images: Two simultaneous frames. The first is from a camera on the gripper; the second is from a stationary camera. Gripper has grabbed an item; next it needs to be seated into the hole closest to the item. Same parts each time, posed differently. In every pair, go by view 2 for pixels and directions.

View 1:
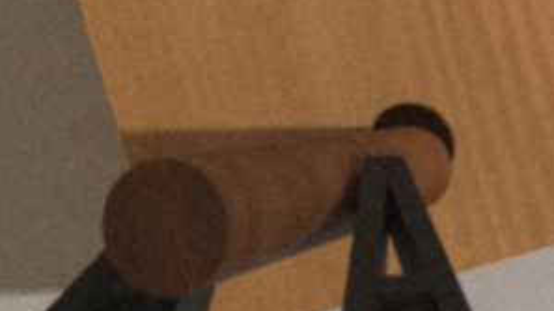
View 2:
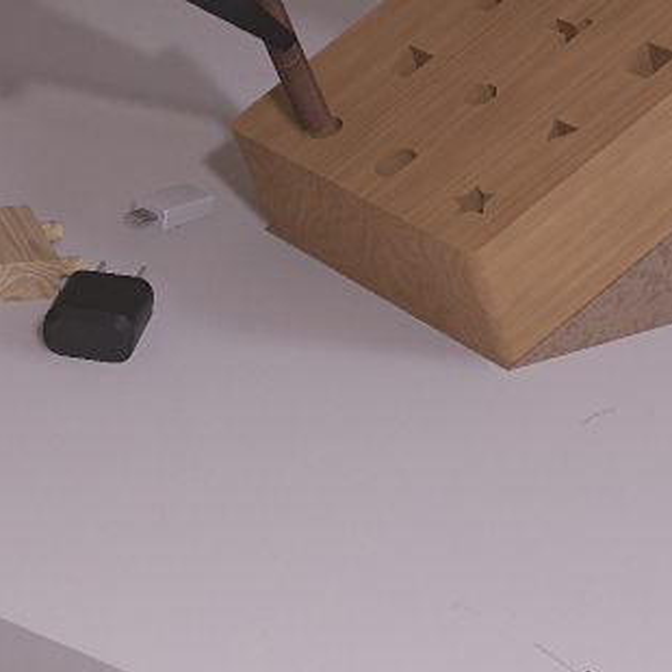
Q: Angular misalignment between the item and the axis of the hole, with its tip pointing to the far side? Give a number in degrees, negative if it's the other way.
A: -14.5
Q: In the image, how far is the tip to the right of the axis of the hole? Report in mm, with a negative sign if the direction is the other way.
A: -2.1
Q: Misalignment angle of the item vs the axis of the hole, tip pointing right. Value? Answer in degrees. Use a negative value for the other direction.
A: 2.9
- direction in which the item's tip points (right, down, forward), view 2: [0.44, 0.78, 0.45]

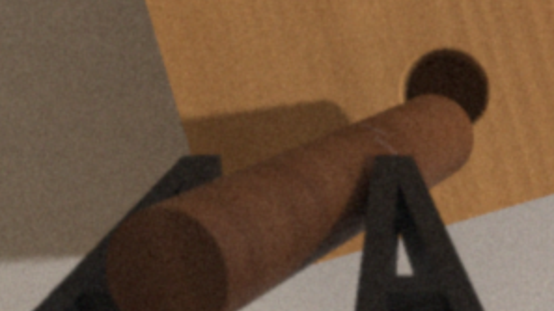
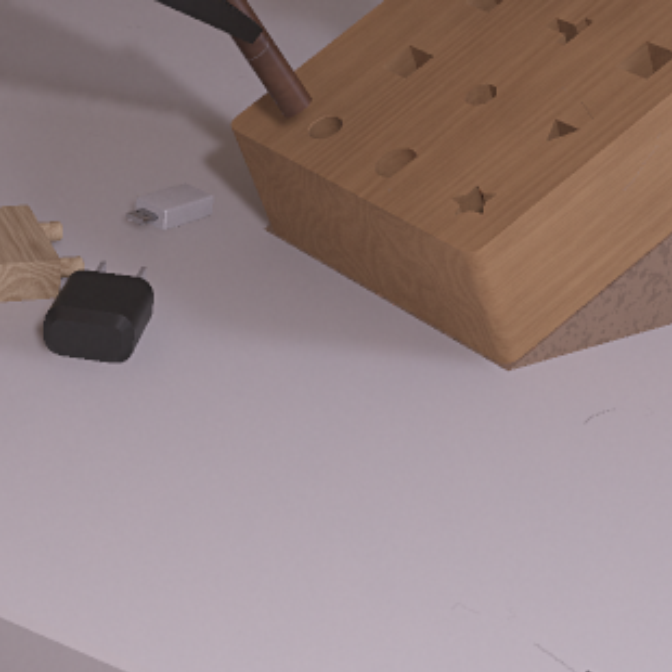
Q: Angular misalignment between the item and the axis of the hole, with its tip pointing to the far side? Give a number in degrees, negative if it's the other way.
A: -15.8
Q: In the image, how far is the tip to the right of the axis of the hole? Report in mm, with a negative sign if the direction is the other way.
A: -5.6
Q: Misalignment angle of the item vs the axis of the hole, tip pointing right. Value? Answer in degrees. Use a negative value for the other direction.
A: 12.3
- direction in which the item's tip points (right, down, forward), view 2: [0.59, 0.71, 0.38]

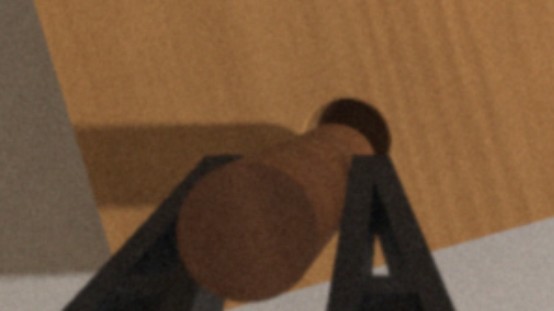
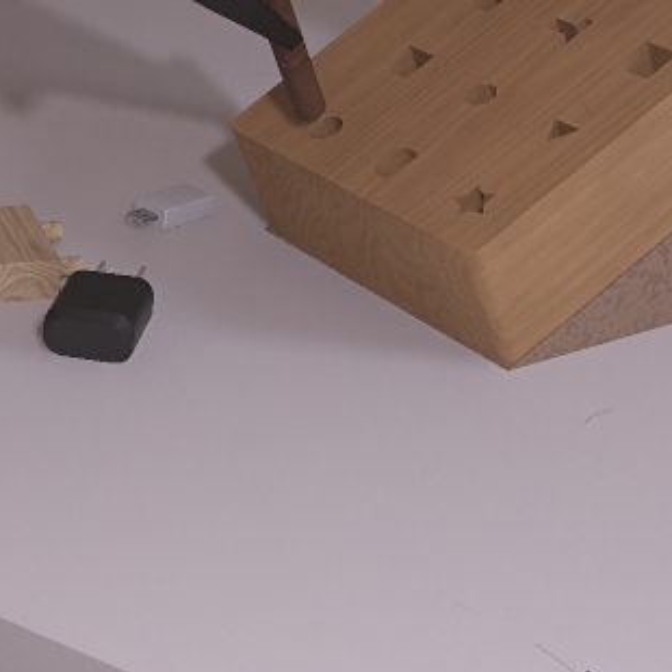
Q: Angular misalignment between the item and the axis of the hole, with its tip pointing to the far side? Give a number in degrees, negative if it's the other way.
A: 2.8
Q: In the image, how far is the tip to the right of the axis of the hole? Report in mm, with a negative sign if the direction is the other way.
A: -2.3
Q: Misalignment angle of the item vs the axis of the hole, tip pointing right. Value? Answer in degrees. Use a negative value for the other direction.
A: -0.8
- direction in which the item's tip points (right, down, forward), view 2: [0.37, 0.61, 0.70]

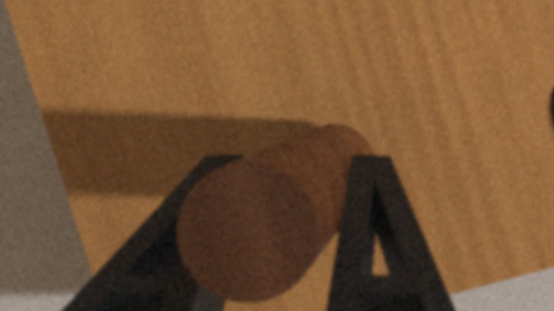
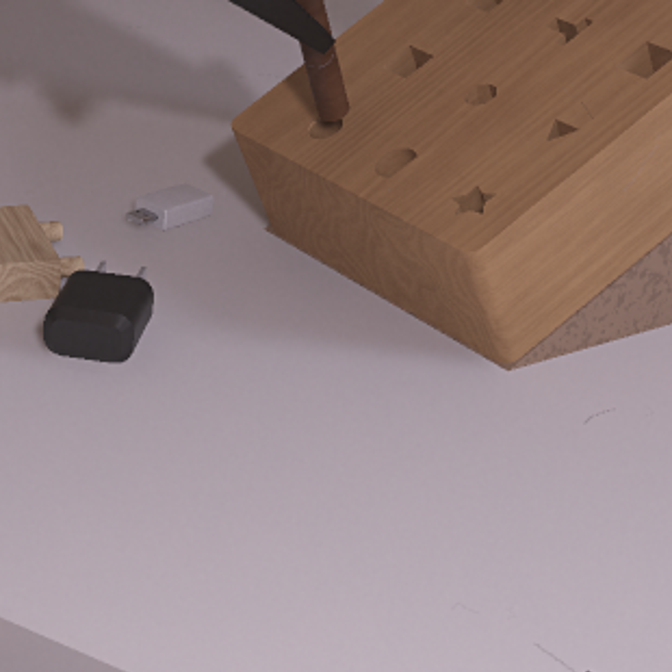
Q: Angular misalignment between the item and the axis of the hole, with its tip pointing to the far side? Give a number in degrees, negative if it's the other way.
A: 5.9
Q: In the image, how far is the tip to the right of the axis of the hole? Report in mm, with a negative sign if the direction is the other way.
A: 4.1
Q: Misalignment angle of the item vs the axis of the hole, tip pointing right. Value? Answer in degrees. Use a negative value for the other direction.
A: -4.2
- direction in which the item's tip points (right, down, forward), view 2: [0.31, 0.59, 0.74]

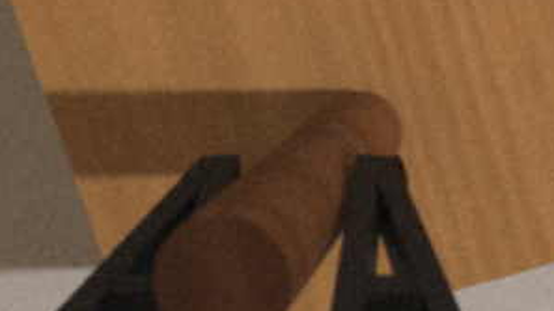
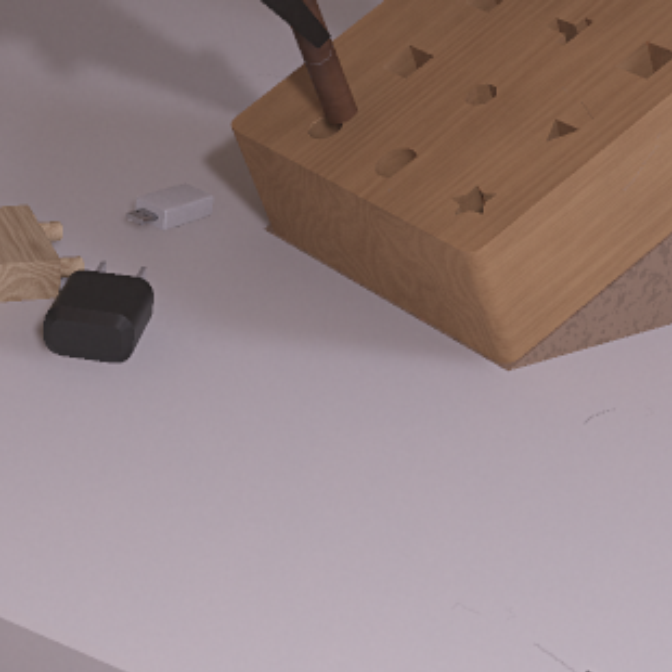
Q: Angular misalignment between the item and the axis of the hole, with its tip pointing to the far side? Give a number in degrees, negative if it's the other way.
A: -4.8
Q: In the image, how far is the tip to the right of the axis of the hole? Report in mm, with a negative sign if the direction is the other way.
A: 6.0
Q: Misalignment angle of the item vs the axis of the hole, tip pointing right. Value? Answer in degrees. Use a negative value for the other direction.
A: 1.0
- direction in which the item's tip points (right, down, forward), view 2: [0.41, 0.69, 0.59]
